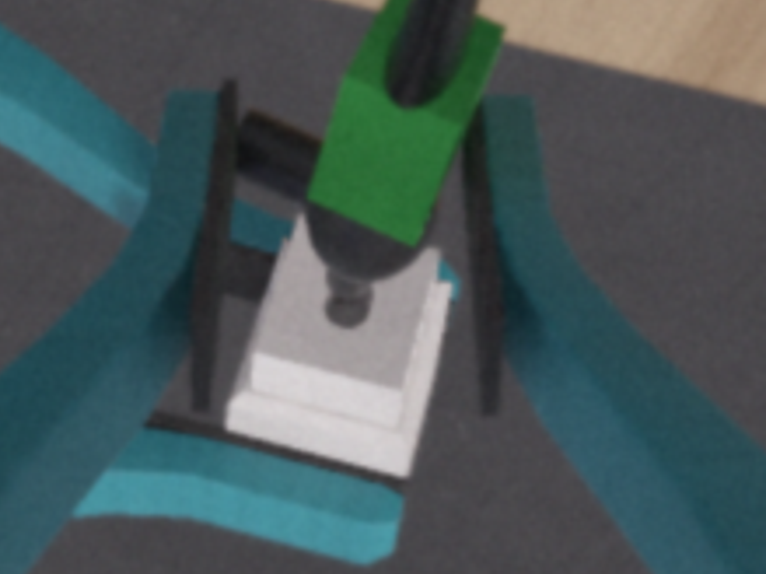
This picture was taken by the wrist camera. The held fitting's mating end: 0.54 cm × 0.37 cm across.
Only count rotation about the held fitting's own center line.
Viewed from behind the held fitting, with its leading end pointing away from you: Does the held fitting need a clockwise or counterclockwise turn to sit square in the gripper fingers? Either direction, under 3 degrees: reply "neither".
counterclockwise
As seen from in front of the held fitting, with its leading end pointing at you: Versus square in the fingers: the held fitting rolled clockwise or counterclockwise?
counterclockwise
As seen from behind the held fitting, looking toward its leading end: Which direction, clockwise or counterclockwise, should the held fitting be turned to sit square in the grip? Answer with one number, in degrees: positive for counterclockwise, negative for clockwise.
22
